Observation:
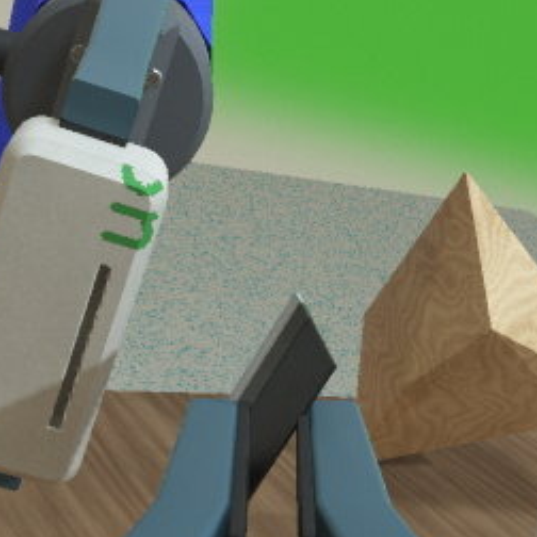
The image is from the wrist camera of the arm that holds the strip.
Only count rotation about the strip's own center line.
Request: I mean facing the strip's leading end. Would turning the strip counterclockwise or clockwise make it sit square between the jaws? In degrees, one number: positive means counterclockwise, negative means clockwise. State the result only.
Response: -31.0
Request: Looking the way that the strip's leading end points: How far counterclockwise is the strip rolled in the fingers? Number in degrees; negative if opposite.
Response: -31.0
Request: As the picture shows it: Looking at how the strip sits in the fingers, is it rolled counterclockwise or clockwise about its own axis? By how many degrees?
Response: Clockwise, 31.0 deg
